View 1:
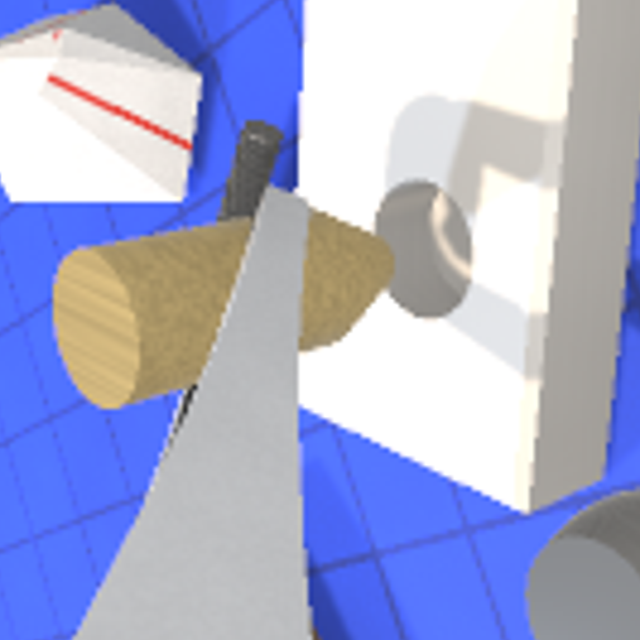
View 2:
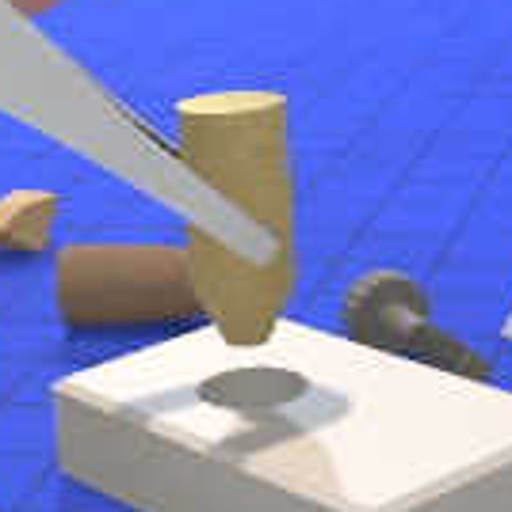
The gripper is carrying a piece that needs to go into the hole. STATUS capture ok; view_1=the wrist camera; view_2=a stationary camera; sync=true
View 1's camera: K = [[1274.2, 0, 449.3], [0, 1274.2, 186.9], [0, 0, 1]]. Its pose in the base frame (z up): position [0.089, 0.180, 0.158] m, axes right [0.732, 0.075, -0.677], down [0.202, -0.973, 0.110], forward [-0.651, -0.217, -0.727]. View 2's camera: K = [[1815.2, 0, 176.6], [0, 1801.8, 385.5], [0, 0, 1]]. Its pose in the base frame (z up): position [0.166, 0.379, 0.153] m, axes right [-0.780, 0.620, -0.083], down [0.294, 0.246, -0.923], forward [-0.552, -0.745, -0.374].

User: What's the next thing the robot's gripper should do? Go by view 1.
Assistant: Tilt the piece's rear end 2° to the near side, pivoting on its tip. Then guide it straight in.
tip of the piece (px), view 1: [375, 261]
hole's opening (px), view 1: [421, 249]
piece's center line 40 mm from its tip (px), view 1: [138, 318]
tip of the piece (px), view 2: [247, 340]
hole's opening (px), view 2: [252, 387]
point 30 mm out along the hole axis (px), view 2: [241, 239]
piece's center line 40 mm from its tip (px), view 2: [232, 135]
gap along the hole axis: 0.97 cm
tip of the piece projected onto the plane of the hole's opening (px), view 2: [251, 387]
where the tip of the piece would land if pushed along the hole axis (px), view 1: [421, 251]
